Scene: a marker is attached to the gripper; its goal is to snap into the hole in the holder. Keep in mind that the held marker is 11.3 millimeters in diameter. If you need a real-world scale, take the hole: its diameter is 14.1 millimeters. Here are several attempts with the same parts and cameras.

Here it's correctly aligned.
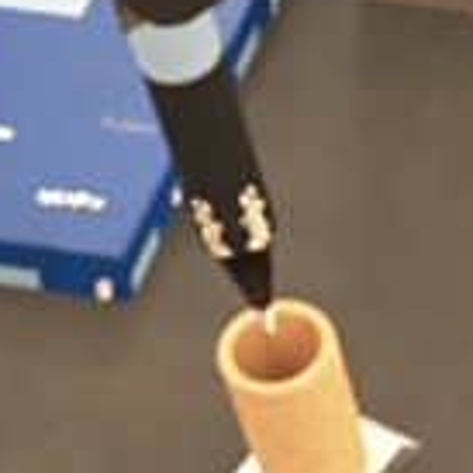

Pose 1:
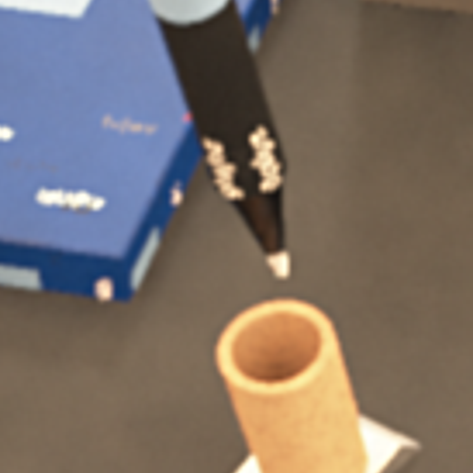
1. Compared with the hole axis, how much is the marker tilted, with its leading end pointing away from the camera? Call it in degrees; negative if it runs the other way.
-1

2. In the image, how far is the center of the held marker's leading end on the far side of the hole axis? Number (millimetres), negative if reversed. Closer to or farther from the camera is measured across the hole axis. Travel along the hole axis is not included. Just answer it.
13.7
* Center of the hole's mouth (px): [276, 347]
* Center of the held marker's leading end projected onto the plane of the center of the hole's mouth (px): [282, 274]
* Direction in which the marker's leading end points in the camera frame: [0.12, 0.53, 0.84]

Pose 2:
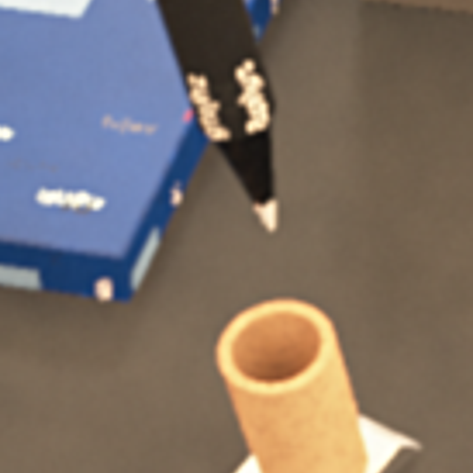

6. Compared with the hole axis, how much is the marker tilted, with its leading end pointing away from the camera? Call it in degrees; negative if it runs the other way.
-3

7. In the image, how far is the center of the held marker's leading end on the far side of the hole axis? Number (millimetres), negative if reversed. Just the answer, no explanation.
1.8
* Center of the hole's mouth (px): [276, 347]
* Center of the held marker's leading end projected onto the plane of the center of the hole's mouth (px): [304, 329]
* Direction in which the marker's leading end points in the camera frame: [0.12, 0.55, 0.82]

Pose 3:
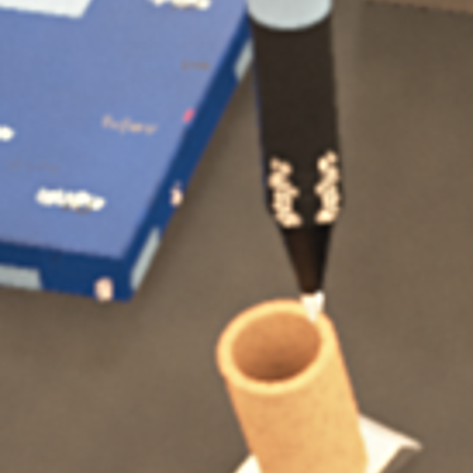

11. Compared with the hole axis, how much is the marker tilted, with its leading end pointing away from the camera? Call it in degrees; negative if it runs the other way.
-6

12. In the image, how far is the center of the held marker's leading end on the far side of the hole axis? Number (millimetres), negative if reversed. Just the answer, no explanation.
3.0
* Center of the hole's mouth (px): [276, 347]
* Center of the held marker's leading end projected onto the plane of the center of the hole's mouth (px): [313, 319]
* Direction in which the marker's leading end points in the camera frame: [-0.03, 0.64, 0.77]

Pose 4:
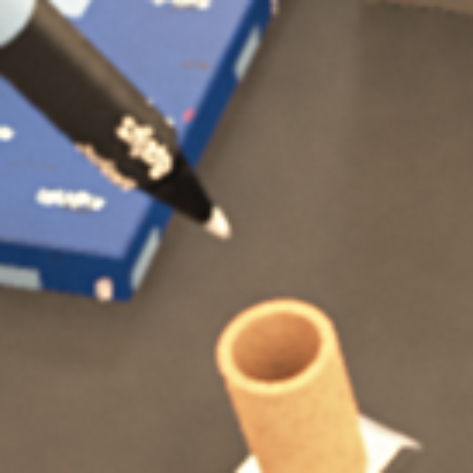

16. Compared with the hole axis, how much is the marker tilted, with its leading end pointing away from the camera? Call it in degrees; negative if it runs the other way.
4

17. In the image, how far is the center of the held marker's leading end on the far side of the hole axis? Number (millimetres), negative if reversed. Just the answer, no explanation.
-0.9
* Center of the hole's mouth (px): [276, 347]
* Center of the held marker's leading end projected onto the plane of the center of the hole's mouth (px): [266, 355]
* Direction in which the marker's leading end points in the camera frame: [0.38, 0.34, 0.86]
